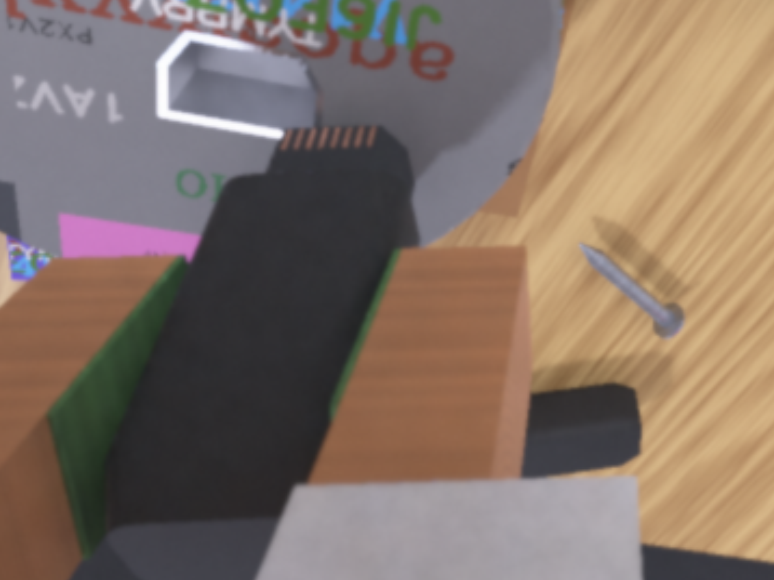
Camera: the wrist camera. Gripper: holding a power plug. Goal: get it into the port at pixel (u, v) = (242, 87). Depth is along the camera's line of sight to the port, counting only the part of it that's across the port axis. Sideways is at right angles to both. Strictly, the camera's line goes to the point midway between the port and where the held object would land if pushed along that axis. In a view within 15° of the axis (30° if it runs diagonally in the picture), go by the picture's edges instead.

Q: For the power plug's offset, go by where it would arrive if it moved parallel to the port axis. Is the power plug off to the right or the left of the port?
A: It's off to the right.
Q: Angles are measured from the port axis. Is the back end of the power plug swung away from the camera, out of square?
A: Yes
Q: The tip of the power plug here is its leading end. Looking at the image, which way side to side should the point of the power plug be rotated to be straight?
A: Right
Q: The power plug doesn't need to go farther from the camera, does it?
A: No, it doesn't.
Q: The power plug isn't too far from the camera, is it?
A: Yes, it is.
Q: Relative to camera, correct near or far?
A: Near
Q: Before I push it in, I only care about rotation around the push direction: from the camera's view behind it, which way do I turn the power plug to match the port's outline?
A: Clockwise
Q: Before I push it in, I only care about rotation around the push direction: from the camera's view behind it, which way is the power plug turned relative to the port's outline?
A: Counterclockwise
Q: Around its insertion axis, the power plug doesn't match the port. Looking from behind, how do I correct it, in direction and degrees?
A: Clockwise by 15.1°
